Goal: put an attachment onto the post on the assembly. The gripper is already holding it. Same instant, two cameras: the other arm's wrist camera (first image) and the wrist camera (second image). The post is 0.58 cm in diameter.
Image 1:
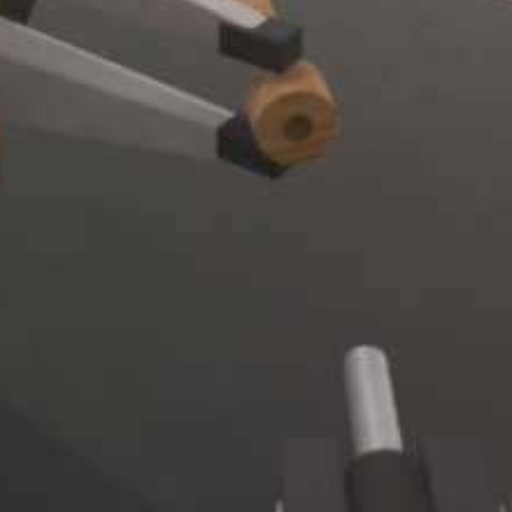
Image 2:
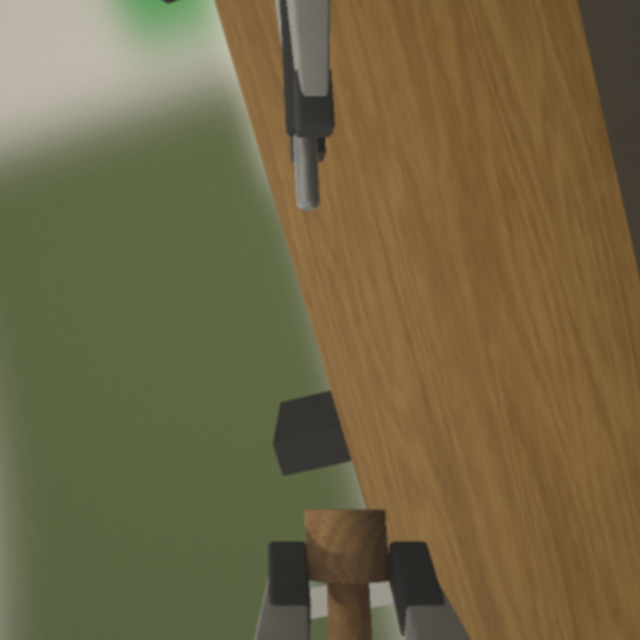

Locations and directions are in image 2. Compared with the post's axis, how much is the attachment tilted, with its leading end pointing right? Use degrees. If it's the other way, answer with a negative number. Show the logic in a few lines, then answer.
Leading end at (344, 509)
20 mm back along its center line: (349, 619)
If it were straight, that would be at (351, 616)
The difference has a component of 2.3 px left
At about 5.04 px/mm, that's 2.3 / 5.04 = 0.5 mm
Its back end leans asin(0.5 / 20) = 1° that way, so its leading end points right
Answer: 1
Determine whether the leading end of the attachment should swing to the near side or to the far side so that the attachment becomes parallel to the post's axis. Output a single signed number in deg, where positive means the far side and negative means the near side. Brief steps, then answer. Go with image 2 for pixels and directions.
If it were straight, the attachment would be seen about 98° from end-on
It's seen about 90° from end-on
Its back end leans 98 - 90 = 8° to the near side, so its leading end points to the far side
Answer: -8
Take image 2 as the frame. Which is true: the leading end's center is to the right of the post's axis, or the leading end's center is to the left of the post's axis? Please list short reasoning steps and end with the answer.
Leading end at (344, 509), post at (308, 208)
Gap along the axis ≈ 67.2 mm
Pushed straight on, it lands at (325, 202)
Its miss has a component of 17.6 px right
Scale that way ≈ 4.19 px/mm
Offset = 17.6 / 4.19 = 4.2 mm
Answer: Right
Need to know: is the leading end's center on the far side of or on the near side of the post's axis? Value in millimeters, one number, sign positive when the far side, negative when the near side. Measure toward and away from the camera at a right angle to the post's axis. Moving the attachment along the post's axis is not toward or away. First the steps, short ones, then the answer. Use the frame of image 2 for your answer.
Image 2: leading end at (344, 509), post at (308, 208)
Image 1: leading end at (297, 128), post at (363, 358)
Let g be the gap along the axis, d the offset away from image 2's camera, and s the offset to the right in image 2
s ≈ 4.2 mm
In image 2 it looks 63.2 mm out along the axis: 0.96 g + 0.28 d = 63.2
In image 1 it looks -5.6 mm across the axis (right is positive): 0.96 d - 0.29 s = -5.6
Solving: g = 67.2 mm, d = -4.6 mm
Answer: -4.6
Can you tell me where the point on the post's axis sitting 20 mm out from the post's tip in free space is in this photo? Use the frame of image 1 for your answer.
(349, 265)
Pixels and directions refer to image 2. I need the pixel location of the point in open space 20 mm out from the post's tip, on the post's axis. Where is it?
(313, 290)
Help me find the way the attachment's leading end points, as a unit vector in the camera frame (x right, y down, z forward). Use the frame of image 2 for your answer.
[0.00, -0.92, 0.40]
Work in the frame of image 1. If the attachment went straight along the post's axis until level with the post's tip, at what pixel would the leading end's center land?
(325, 379)
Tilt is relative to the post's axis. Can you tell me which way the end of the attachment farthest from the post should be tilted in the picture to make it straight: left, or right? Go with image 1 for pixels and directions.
Right
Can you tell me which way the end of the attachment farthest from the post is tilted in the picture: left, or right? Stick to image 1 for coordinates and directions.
Left
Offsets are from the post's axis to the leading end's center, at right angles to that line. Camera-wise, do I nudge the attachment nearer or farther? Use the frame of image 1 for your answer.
nearer
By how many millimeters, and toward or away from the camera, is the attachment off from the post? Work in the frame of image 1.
2.8 mm away from the camera.
